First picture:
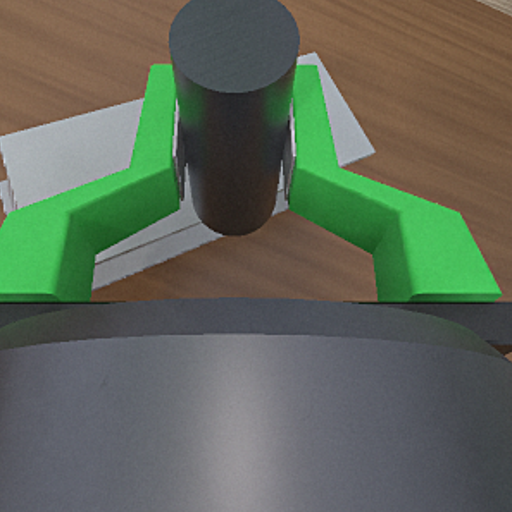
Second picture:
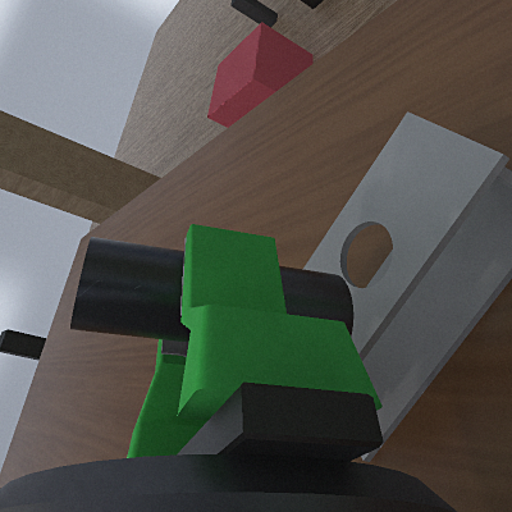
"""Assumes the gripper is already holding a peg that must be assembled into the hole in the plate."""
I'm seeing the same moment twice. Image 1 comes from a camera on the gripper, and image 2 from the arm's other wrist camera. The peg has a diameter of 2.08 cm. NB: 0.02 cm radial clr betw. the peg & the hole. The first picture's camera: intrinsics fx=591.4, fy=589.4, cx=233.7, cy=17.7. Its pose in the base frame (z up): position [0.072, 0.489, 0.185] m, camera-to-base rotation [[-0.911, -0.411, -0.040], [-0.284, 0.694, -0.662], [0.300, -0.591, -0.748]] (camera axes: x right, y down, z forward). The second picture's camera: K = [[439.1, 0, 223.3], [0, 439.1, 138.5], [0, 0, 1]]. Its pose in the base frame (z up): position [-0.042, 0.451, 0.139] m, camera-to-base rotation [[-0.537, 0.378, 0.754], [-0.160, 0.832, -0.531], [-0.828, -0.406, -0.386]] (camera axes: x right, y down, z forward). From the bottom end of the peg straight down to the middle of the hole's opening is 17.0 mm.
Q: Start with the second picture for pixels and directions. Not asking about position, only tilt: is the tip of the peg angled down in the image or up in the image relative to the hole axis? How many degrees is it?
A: Up, 11°
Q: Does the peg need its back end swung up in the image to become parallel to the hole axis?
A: Yes
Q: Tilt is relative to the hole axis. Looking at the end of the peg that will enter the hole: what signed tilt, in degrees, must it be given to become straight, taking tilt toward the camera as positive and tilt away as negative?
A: -13°
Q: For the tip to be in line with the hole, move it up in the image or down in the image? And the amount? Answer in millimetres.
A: Up, 19.4 mm
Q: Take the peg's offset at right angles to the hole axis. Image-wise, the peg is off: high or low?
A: Low
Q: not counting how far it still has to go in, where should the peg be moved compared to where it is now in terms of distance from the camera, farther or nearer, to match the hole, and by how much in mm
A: farther, 12.7 mm
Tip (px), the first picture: (234, 193)
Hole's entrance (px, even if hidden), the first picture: (225, 140)
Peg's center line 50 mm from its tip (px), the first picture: (234, 86)
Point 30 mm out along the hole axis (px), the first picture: (260, 88)
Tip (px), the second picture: (332, 315)
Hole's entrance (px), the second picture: (365, 253)
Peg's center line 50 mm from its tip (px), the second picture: (145, 289)
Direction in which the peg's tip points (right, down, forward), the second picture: [0.96, 0.20, 0.20]
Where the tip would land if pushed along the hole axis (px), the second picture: (377, 330)
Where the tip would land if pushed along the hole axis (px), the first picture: (215, 217)
